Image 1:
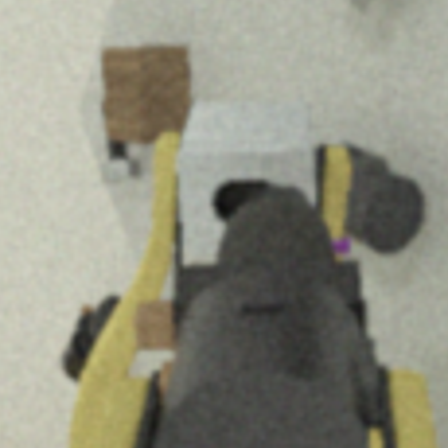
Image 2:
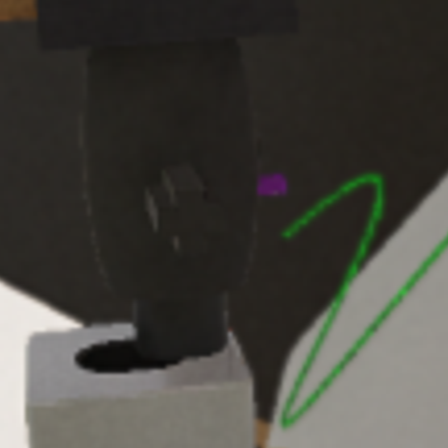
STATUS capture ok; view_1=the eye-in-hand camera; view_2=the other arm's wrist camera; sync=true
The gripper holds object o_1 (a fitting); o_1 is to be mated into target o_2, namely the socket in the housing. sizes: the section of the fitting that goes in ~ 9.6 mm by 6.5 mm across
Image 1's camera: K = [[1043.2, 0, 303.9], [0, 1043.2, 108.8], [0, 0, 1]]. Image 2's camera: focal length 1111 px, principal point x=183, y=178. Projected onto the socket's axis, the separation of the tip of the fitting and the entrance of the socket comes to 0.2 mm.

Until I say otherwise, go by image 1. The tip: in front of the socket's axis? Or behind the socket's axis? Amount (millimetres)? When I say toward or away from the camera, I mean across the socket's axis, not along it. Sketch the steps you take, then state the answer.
Image 1: tip at x=278, y=202, socket at x=247, y=203
Image 2: tip at x=182, y=347, socket at x=132, y=354
Let g be the gap along the axis, d the offset away from image 1's camera, and s the offset to the right in image 1
s ≈ 5.0 mm
In image 1 it looks -0.8 mm out along the axis: 0.43 g + 0.9 d - 0.03 s = -0.8
In image 2 it looks 0.3 mm out along the axis: 0.92 g - 0.38 d - 0.03 s = 0.3
Solving: g = 0.2 mm, d = -0.8 mm
Final answer: 0.8 mm in front

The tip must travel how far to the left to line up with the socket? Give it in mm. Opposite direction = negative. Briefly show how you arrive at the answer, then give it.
Tip at x=278, y=202, socket at x=247, y=203
Gap along the axis ≈ 0.2 mm
Pushed straight in, it lands at x=278, y=201
Its miss has a component of 31.0 px to the right
Scale that way ≈ 6.17 px/mm
Offset = 31.0 / 6.17 = 5.0 mm
Final answer: 5.0

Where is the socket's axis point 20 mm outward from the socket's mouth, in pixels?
x=240, y=262

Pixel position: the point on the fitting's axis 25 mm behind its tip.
x=273, y=277

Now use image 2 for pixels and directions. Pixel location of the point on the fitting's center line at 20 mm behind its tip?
x=170, y=156

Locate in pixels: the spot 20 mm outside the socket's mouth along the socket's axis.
x=119, y=162

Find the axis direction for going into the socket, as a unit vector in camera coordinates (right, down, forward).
[0.05, 0.97, 0.24]

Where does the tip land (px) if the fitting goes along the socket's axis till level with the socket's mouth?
x=182, y=349
